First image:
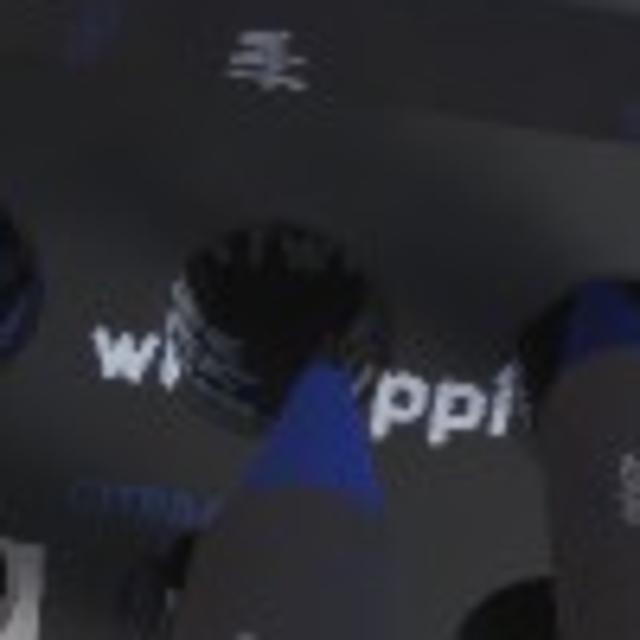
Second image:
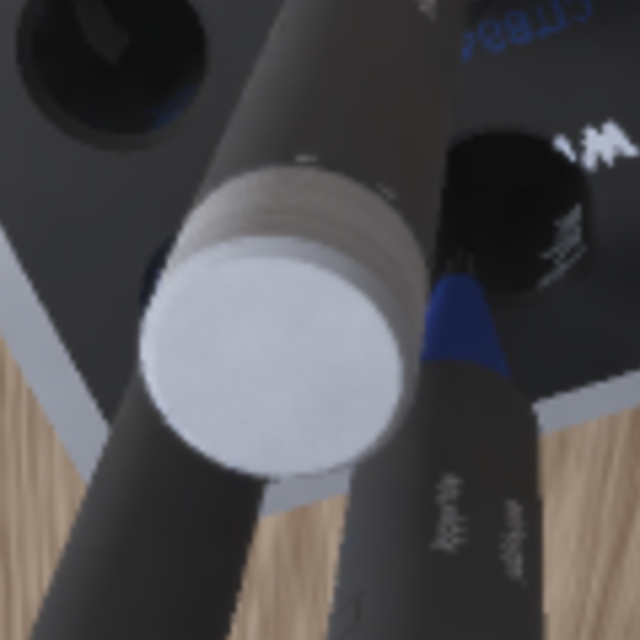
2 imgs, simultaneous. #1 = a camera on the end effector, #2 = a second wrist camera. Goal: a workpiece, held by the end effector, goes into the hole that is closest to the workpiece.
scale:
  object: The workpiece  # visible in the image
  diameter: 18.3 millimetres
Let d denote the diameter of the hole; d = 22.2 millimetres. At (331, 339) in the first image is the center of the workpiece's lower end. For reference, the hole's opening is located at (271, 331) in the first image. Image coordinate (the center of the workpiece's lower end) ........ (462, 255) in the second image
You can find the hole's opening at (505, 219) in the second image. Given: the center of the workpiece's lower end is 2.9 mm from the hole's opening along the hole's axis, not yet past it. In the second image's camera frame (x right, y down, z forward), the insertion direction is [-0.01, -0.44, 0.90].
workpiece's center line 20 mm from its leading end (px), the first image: (318, 438)
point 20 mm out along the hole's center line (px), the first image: (257, 424)
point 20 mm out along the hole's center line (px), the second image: (501, 296)
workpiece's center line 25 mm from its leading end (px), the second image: (455, 353)
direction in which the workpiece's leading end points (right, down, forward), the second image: [-0.02, -0.42, 0.91]
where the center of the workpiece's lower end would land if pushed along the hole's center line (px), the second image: (463, 245)
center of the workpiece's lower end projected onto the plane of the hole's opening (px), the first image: (332, 327)
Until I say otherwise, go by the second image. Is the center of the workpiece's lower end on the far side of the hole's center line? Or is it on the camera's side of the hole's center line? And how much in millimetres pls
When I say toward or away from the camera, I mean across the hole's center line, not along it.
3.9 mm to the far side
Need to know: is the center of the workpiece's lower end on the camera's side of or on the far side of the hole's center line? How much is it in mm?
3.9 mm to the far side
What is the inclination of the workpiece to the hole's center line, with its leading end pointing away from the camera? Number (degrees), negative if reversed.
+1
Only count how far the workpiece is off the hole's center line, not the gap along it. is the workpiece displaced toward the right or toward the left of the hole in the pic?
toward the left
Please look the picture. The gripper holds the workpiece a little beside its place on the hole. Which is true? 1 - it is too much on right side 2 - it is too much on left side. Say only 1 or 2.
2
